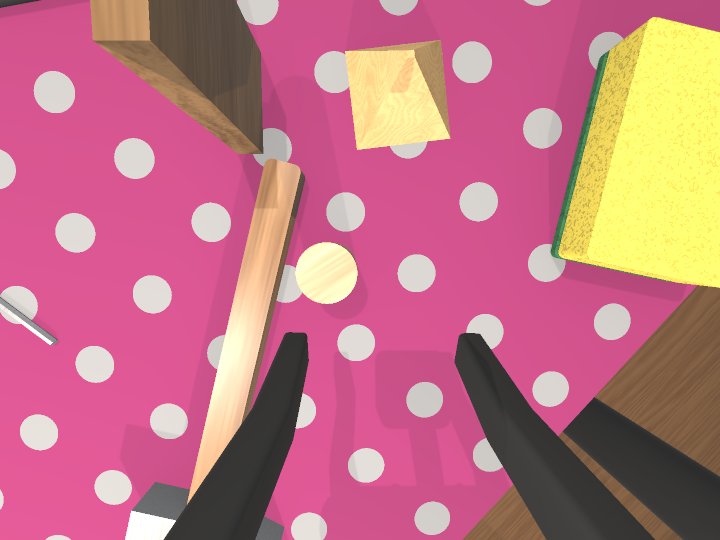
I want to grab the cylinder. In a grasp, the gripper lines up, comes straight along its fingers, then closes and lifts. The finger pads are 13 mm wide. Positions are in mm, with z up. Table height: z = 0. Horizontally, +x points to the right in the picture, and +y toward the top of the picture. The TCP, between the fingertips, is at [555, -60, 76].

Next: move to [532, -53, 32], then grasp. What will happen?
A finger catches its edge, and pushes it aside.

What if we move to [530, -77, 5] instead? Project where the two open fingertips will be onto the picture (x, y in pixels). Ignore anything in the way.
[281, 336] and [371, 336]

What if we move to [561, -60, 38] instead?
[332, 321] and [442, 322]

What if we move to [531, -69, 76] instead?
[235, 375] and [383, 375]

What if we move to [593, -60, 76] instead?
[422, 348] and [568, 348]
